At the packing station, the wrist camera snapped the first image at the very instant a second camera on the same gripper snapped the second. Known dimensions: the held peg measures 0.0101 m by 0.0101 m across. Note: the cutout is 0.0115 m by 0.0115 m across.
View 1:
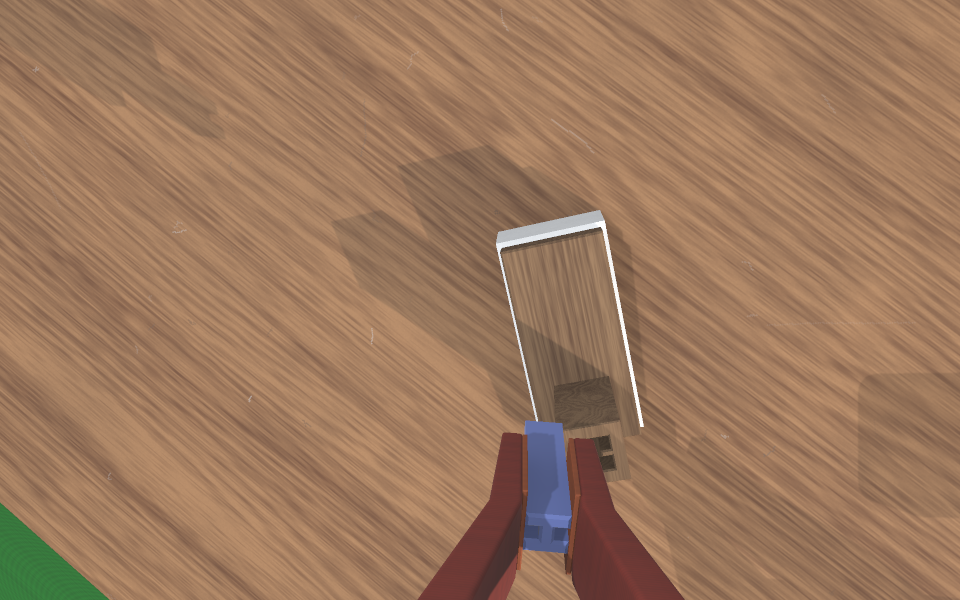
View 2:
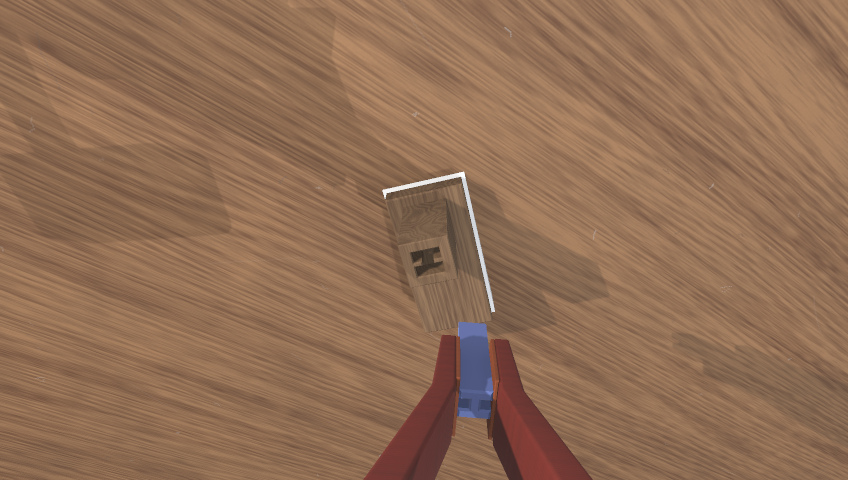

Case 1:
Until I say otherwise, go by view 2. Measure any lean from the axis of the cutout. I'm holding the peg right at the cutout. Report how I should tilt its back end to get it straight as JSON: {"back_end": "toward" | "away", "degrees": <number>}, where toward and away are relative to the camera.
{"back_end": "away", "degrees": 6}

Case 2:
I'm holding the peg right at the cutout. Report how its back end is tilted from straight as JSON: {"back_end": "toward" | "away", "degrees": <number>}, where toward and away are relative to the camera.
{"back_end": "toward", "degrees": 6}

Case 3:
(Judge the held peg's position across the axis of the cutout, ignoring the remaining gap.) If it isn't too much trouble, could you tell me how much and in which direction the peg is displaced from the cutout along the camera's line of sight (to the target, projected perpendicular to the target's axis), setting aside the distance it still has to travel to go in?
17.7 mm away from the camera

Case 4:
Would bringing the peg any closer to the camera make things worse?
No

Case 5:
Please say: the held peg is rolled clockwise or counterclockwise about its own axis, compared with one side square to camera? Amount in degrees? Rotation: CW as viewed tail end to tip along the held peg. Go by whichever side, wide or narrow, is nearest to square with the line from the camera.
clockwise, 8°

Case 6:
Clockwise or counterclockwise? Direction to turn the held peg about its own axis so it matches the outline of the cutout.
counterclockwise

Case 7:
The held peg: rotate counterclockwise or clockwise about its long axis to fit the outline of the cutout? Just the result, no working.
counterclockwise
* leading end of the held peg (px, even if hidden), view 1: (542, 436)
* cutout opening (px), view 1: (593, 455)
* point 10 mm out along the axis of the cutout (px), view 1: (595, 470)
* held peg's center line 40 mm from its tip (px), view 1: (546, 532)
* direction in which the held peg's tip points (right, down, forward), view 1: [0.06, -0.35, 0.94]
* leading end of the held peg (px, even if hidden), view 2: (471, 333)
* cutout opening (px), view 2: (428, 262)
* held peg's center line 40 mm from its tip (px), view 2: (474, 403)
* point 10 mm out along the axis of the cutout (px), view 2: (427, 275)
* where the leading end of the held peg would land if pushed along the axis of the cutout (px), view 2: (467, 298)
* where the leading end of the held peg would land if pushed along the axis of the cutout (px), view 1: (542, 403)

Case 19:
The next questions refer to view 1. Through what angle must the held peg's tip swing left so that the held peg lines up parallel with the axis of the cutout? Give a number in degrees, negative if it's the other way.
-1

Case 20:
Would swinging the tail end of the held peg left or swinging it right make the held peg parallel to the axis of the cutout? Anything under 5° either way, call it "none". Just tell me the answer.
none

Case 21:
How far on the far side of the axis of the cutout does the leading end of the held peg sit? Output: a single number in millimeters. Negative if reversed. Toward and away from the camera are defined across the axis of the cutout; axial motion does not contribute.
-18.6
